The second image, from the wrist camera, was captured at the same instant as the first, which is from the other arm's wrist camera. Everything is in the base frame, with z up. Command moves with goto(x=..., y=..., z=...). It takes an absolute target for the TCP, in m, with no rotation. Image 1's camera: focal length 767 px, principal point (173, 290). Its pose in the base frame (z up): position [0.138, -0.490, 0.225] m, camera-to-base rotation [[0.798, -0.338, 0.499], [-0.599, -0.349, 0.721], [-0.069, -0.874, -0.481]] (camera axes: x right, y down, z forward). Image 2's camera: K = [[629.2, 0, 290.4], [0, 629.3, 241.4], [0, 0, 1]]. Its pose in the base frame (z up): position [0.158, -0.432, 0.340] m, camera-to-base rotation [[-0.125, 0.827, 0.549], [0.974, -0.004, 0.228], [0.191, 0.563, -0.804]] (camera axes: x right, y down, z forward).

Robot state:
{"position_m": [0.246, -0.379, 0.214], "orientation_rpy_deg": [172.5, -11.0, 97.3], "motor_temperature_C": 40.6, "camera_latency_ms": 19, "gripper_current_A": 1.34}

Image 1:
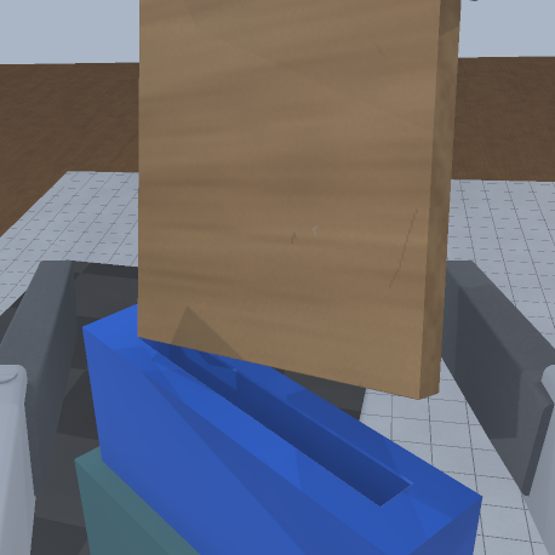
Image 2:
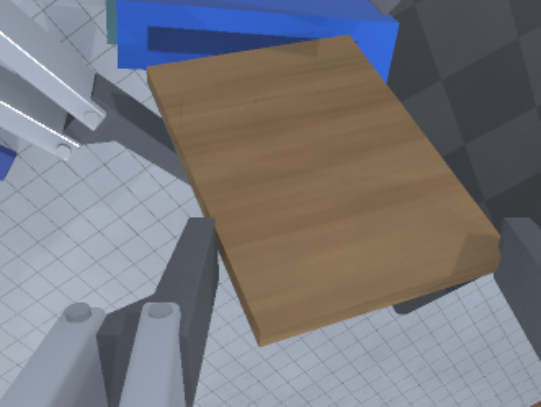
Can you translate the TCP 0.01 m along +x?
goto(x=0.256, y=-0.379, z=0.214)
